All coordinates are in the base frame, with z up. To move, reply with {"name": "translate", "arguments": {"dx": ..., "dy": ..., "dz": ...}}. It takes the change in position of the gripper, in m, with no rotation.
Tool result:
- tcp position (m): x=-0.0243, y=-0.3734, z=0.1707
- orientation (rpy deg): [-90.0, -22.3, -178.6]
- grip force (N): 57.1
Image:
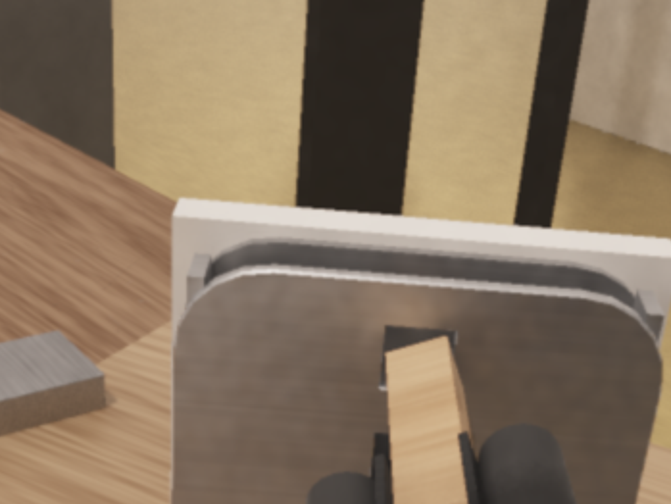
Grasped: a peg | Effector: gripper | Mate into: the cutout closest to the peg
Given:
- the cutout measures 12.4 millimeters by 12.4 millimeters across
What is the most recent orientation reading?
[-90.0, -22.3, -178.6]
